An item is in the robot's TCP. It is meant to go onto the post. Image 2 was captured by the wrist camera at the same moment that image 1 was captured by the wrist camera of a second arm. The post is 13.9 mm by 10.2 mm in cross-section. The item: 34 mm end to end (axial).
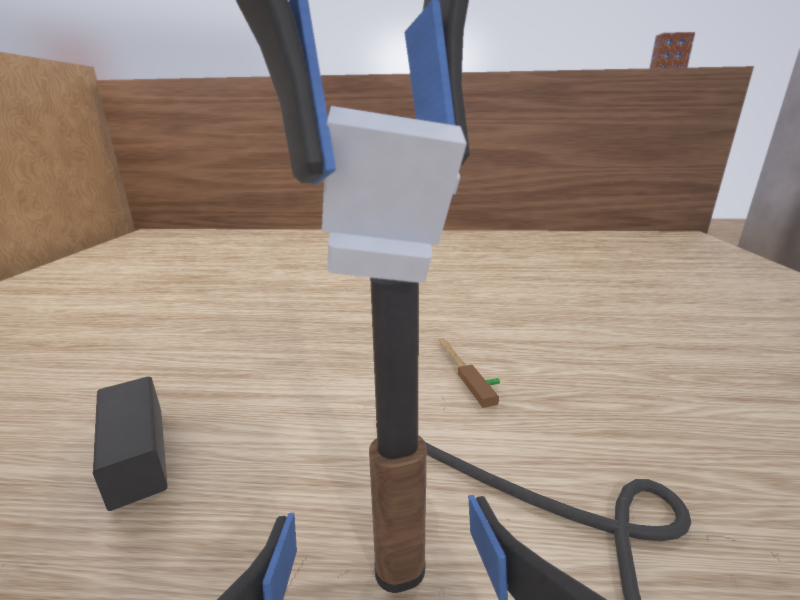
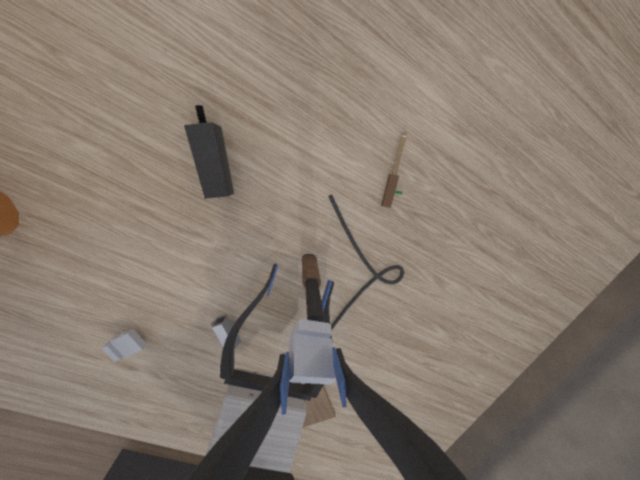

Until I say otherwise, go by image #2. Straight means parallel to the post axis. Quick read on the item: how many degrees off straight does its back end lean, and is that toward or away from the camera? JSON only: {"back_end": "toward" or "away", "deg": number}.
{"back_end": "away", "deg": 22}
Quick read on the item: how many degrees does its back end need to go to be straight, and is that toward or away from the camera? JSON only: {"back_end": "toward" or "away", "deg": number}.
{"back_end": "toward", "deg": 22}
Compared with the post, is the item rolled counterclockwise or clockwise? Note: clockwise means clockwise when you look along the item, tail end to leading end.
Clockwise
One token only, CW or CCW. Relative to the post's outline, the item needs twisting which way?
CCW
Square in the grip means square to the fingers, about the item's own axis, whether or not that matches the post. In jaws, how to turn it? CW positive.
-24°
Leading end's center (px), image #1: (377, 253)
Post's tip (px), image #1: (394, 277)
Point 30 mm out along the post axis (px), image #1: (392, 165)
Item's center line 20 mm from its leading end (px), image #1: (387, 185)
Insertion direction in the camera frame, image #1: [0.01, 0.92, 0.39]
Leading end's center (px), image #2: (309, 328)
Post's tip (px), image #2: (316, 321)
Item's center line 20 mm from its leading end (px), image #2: (311, 356)
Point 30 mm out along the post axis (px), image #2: (319, 351)
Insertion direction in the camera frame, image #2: [-0.09, -0.30, 0.95]
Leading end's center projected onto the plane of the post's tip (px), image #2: (309, 321)
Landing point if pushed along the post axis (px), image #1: (378, 280)
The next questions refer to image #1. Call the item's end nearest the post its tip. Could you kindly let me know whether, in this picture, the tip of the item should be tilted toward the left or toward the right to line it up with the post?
The tip should be tilted toward the right.
